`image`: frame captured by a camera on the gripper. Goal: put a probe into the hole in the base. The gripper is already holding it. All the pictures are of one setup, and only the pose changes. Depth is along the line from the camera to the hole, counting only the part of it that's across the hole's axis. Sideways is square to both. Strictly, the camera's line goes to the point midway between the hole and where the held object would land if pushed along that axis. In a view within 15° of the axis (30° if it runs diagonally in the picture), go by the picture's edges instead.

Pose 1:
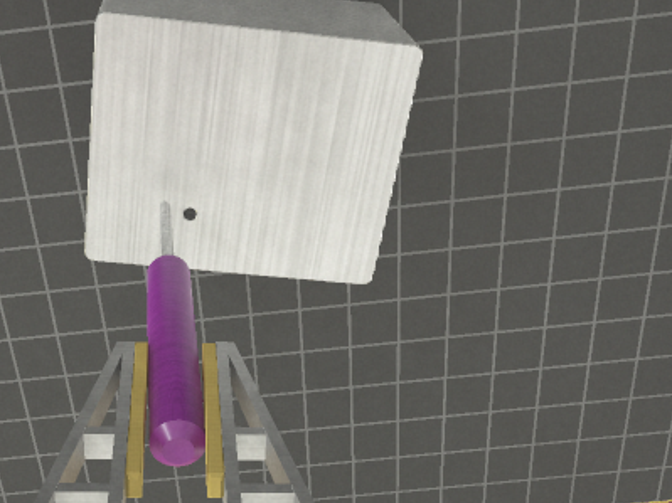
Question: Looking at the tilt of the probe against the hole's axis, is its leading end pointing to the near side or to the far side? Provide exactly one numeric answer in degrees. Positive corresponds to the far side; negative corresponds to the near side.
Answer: 0
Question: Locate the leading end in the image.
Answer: (164, 200)
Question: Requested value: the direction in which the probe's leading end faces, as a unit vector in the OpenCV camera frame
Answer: [-0.04, -0.54, 0.84]

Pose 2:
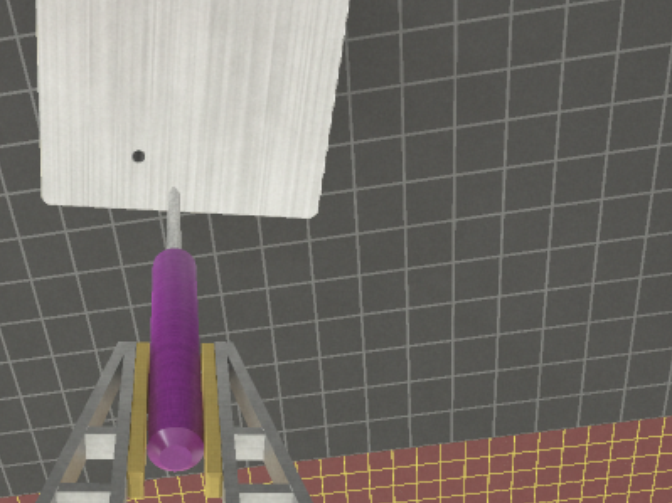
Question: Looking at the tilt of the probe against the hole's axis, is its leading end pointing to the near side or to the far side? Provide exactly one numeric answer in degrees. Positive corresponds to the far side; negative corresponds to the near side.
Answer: 0
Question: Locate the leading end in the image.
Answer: (173, 187)
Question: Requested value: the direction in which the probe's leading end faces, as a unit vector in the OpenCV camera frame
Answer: [-0.01, -0.58, 0.82]

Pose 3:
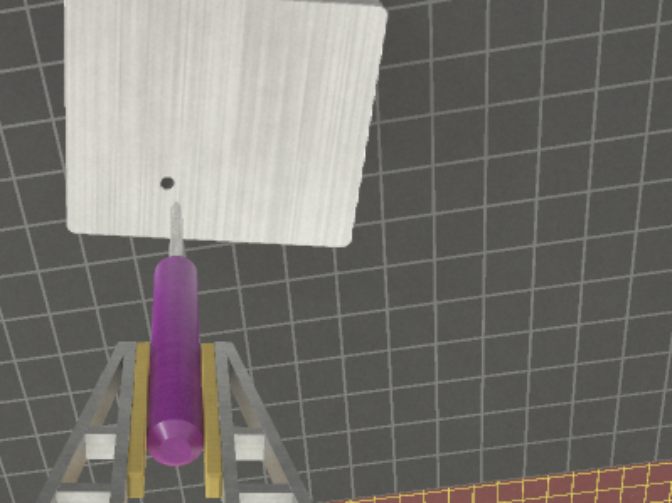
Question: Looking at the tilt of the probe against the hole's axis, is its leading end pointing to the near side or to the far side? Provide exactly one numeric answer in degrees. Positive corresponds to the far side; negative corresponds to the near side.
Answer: 0
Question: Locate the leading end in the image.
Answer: (176, 202)
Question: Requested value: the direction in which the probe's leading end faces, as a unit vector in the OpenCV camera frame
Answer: [-0.01, -0.53, 0.85]

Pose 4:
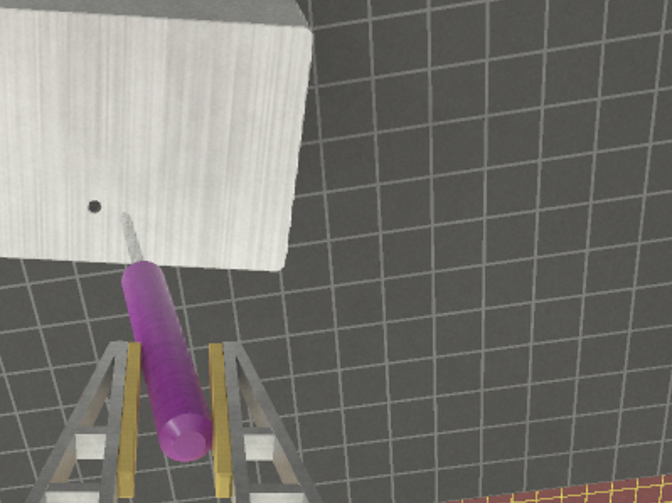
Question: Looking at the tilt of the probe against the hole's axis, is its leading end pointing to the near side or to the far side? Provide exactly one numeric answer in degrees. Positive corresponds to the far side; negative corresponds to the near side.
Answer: 4
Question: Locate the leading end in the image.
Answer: (123, 212)
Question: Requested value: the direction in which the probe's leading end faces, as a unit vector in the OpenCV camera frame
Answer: [-0.16, -0.50, 0.85]

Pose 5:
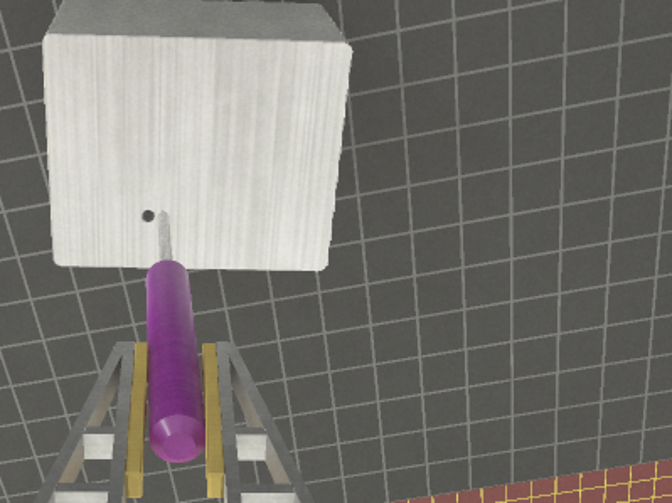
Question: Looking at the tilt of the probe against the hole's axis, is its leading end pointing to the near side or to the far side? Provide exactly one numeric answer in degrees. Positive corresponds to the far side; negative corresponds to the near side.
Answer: 1
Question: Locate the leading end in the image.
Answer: (162, 210)
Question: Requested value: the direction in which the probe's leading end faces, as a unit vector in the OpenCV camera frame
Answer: [-0.05, -0.51, 0.86]

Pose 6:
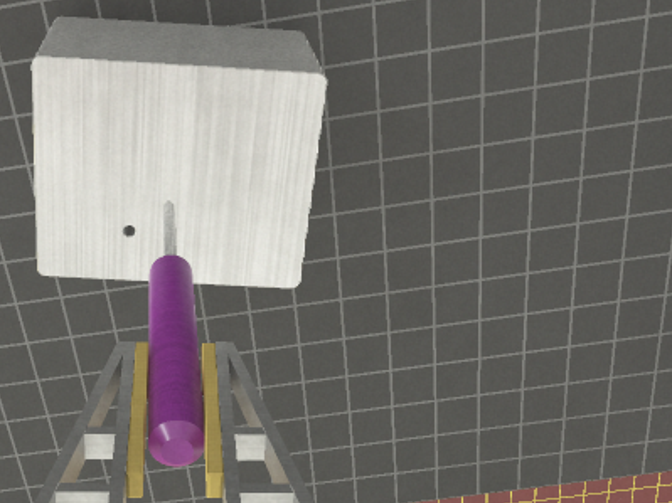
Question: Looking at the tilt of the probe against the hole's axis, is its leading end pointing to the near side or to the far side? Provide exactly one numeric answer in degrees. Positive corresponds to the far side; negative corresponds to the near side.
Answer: 0
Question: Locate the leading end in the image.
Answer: (168, 200)
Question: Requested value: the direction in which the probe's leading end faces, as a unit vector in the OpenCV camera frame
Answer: [-0.03, -0.54, 0.84]

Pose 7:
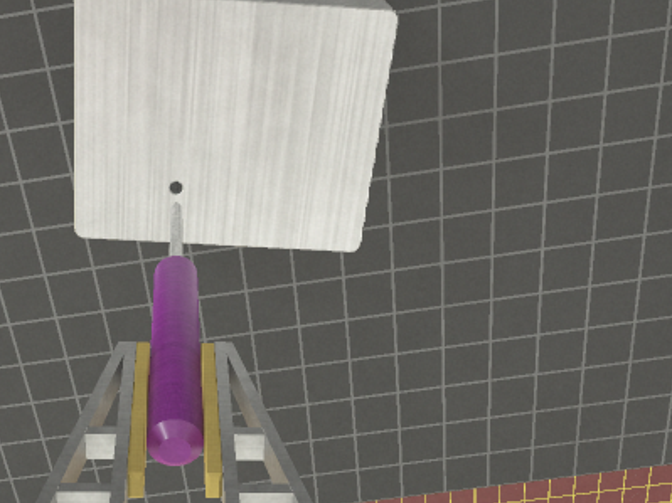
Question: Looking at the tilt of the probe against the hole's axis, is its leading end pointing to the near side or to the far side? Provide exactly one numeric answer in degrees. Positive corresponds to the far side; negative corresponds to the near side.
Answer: 0
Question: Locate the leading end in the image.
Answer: (176, 202)
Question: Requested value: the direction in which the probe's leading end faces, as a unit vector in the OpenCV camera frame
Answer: [-0.01, -0.53, 0.85]

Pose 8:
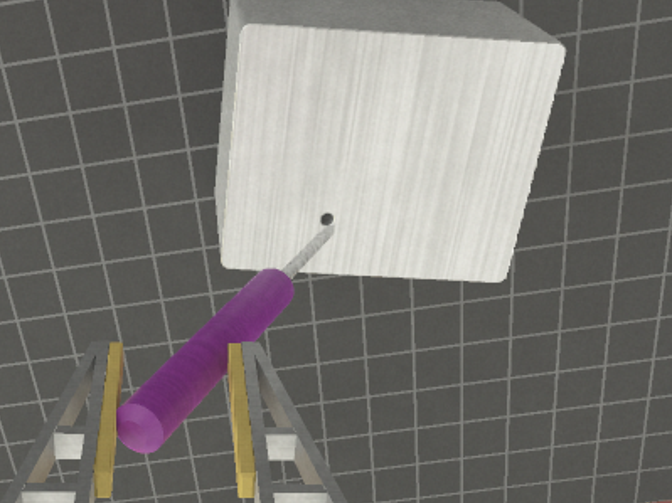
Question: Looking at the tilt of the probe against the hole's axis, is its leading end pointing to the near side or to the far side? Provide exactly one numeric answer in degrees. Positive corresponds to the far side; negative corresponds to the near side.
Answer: 13
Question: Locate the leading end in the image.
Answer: (333, 225)
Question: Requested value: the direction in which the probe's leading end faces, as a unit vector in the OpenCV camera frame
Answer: [0.43, -0.45, 0.79]
